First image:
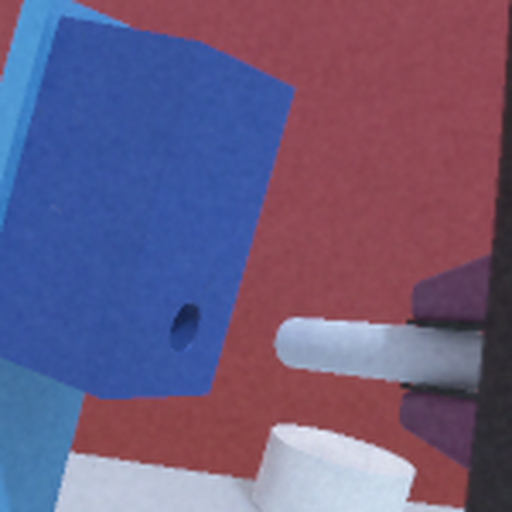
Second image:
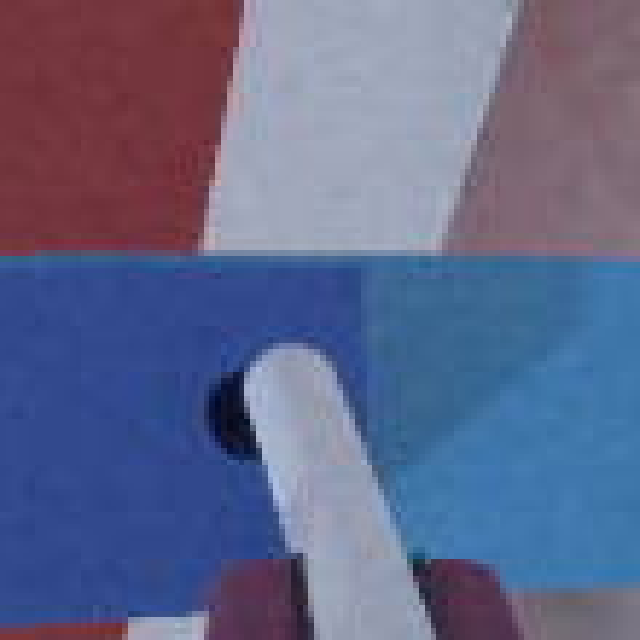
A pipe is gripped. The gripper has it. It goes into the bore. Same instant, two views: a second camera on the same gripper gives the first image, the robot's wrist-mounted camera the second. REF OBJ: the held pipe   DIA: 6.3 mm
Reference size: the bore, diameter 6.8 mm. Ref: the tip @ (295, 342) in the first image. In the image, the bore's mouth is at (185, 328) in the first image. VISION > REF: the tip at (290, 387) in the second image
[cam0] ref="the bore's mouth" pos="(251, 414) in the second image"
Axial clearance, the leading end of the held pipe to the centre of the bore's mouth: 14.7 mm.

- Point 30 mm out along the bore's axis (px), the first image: (391, 401)
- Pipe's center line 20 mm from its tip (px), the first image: (404, 354)
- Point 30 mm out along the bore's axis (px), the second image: (425, 420)
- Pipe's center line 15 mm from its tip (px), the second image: (327, 497)
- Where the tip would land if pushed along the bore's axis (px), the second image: (217, 387)
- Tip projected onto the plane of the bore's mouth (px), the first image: (199, 309)
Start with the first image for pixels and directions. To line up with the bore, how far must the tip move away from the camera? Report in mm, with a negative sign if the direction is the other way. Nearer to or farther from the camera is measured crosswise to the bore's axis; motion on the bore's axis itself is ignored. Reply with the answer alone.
-1.7
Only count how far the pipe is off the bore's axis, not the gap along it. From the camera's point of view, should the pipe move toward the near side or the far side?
Toward the near side.
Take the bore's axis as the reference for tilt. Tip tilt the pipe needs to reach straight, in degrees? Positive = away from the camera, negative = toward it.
-28°
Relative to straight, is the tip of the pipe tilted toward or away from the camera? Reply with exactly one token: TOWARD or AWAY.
AWAY
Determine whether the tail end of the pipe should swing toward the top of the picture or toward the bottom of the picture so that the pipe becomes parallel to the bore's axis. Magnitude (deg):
8° down
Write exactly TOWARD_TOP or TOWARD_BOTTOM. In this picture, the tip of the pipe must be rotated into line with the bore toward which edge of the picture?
TOWARD_TOP
